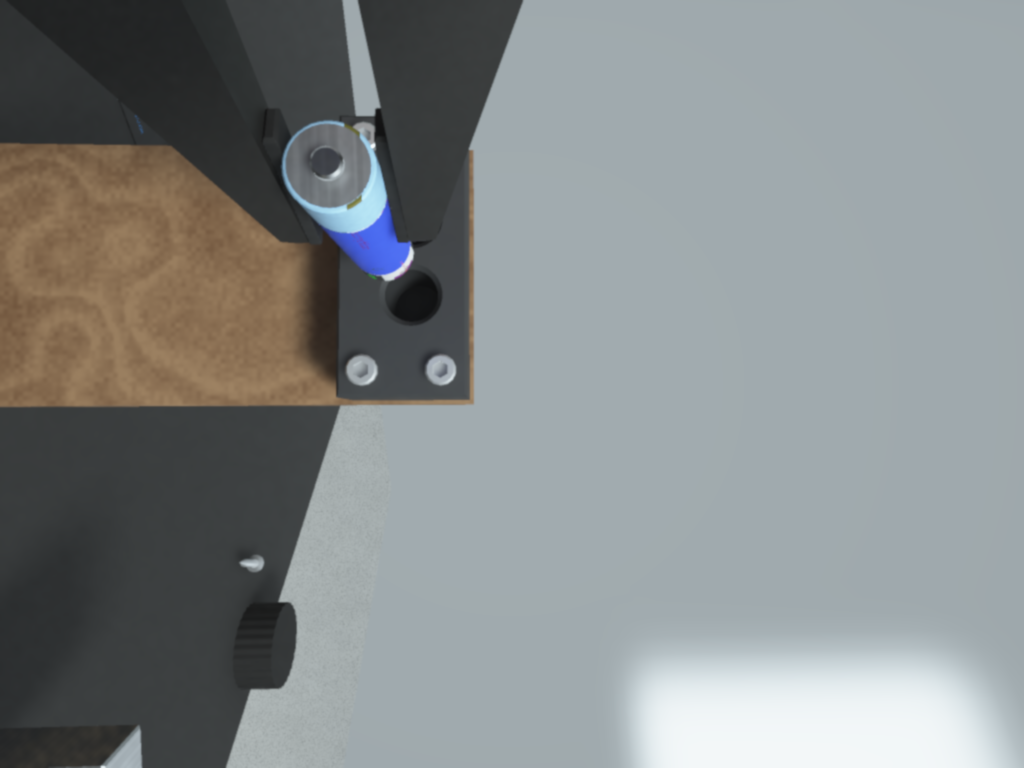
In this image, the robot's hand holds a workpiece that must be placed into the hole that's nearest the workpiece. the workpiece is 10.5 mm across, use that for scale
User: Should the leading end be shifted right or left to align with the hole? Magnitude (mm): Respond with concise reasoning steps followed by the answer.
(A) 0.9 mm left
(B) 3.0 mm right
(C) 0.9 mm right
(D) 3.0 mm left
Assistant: Leading end at x=384, y=252, hole at x=410, y=294
Gap along the axis ≈ 15.1 mm
Pushed straight in, it lands at x=396, y=272
Its miss has a component of 14.6 px left
Scale that way ≈ 4.85 px/mm
Offset = 14.6 / 4.85 = 3.0 mm
Final answer: B

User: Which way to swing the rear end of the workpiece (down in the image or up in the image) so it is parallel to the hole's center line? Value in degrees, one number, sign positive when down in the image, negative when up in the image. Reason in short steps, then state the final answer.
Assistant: Leading end at x=384, y=252
30 mm back along its center line: x=352, y=203
If it were straight, that would be at x=348, y=190
The difference has a component of 12.7 px down in the image
At about 7.27 px/mm, that's 12.7 / 7.27 = 1.7 mm
Its rear end leans asin(1.7 / 30) = 3° that way, so its leading end points up in the image
Final answer: -3

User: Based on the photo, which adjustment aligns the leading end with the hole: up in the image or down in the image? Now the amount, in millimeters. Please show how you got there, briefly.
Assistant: Leading end at x=384, y=252, hole at x=410, y=294
Gap along the axis ≈ 15.1 mm
Pushed straight in, it lands at x=396, y=272
Its miss has a component of 21.7 px up in the image
Scale that way ≈ 4.75 px/mm
Offset = 21.7 / 4.75 = 4.6 mm
Final answer: 4.6 mm down

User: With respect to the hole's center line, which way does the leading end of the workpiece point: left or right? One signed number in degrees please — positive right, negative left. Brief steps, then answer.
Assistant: Leading end at x=384, y=252
30 mm back along its center line: x=352, y=203
If it were straight, that would be at x=348, y=190
The difference has a component of 4.7 px right
At about 7.52 px/mm, that's 4.7 / 7.52 = 0.6 mm
Its rear end leans asin(0.6 / 30) = 1° that way, so its leading end points left
Final answer: -1

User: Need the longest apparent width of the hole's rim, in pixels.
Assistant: 54

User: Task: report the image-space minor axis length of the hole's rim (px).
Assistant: 52

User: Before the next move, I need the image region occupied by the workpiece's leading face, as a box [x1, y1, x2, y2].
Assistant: [357, 225, 412, 279]

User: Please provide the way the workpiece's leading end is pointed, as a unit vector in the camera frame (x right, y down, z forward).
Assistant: [-0.06, 0.01, 1.00]

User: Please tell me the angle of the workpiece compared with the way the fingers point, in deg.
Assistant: 19

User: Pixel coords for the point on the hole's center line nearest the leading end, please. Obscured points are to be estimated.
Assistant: x=401, y=277
